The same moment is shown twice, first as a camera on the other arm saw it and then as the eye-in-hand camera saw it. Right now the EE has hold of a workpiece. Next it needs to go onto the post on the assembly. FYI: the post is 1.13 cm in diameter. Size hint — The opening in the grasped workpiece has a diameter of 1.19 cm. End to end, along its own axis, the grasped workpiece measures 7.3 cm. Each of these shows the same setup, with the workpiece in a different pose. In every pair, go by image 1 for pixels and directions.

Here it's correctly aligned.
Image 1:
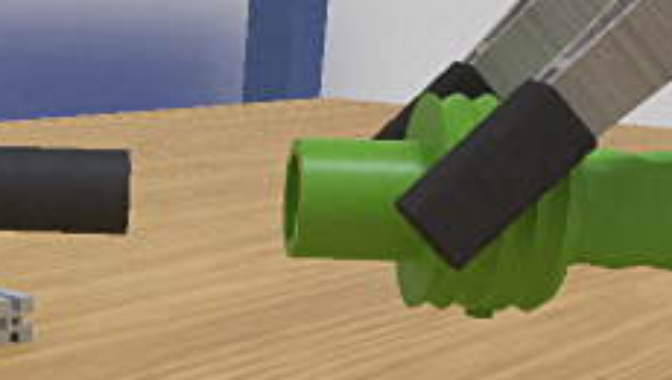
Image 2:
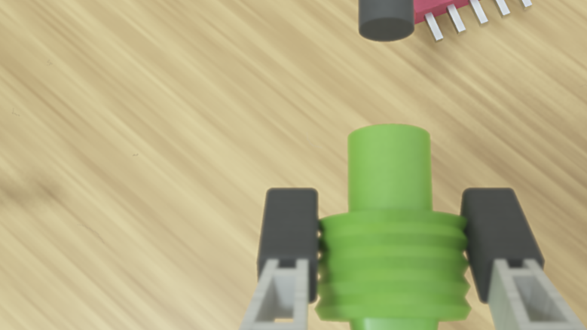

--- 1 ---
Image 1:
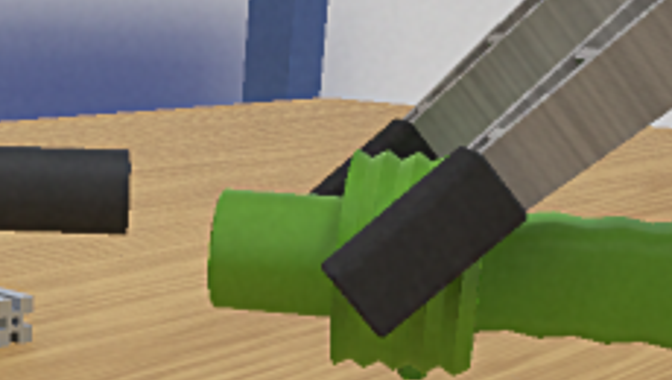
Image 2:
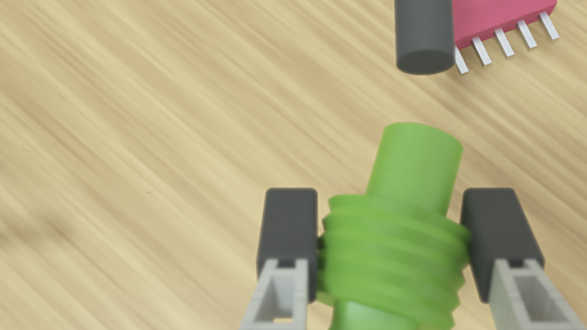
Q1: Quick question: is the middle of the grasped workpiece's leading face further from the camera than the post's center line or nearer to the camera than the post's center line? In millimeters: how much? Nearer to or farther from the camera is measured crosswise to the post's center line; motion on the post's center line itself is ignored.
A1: 1 mm further
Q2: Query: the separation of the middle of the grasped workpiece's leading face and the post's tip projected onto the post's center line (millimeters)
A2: 13
